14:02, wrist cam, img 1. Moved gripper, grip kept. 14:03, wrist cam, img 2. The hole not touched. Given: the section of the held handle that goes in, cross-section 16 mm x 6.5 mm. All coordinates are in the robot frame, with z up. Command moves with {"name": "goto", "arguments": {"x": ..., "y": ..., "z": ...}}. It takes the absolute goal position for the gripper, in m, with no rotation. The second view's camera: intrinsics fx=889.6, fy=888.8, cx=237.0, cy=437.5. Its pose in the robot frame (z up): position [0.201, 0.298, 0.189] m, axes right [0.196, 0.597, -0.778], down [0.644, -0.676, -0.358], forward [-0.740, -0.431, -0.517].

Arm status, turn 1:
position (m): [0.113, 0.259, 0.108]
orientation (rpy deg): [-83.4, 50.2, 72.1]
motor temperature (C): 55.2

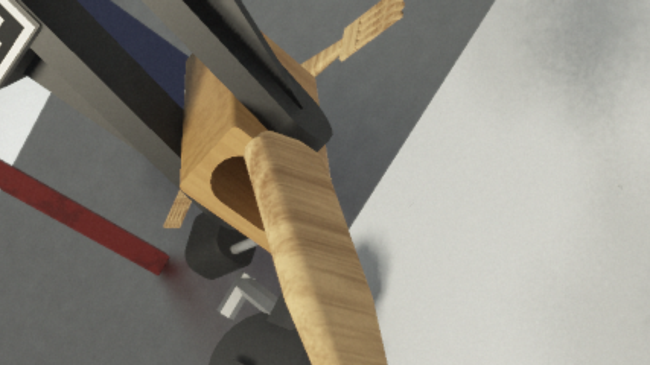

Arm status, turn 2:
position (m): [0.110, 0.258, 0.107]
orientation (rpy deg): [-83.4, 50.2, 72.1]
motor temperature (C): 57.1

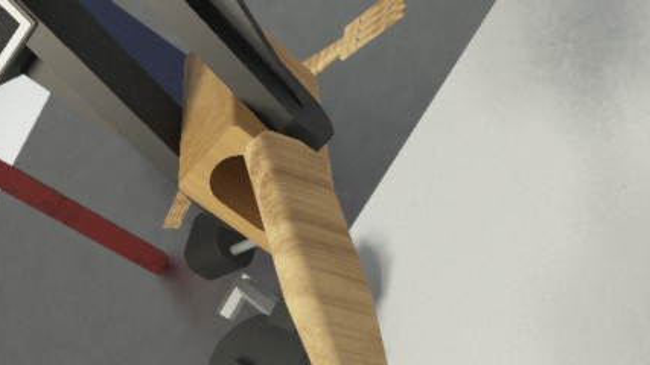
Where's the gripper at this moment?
[0.110, 0.258, 0.107]
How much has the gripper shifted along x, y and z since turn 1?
[-0.003, -0.001, -0.001]
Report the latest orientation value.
[-83.4, 50.2, 72.1]
